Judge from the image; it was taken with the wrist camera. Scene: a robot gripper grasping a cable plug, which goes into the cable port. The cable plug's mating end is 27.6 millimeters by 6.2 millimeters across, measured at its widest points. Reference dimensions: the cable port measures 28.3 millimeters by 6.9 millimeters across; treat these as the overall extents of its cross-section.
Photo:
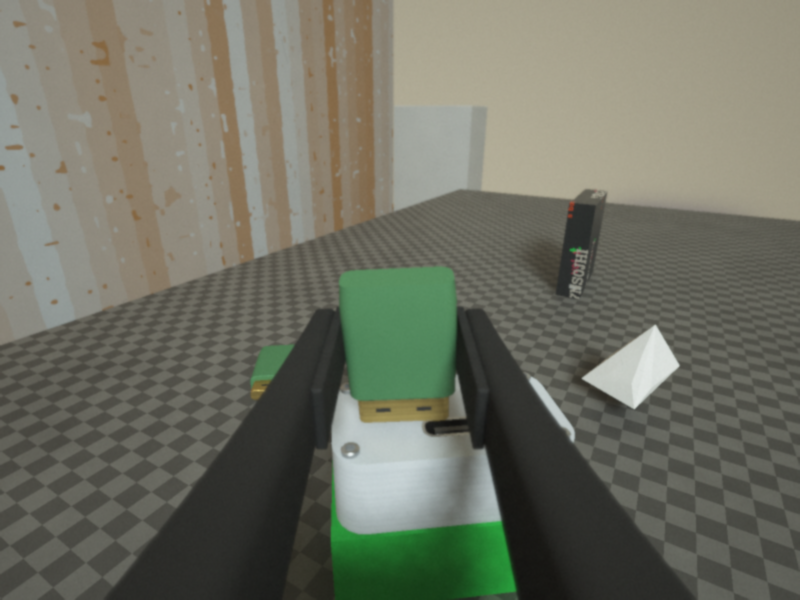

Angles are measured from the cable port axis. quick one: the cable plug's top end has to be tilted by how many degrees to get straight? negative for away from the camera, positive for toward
-5°

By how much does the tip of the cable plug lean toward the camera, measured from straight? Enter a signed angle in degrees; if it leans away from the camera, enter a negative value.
-5°

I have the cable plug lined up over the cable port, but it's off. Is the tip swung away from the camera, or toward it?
Away from the camera.

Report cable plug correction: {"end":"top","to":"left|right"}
{"end":"top","to":"right"}

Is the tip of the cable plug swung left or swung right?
It's swung right.

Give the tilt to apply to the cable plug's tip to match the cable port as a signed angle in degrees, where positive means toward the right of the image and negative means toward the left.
-3°

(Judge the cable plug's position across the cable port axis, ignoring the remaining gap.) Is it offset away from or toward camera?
Toward

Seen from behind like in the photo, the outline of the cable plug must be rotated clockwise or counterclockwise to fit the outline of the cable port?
counterclockwise

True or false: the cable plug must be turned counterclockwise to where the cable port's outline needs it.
True

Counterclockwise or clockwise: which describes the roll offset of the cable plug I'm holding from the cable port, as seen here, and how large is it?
Clockwise, 7°.

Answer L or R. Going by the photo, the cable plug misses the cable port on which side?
L
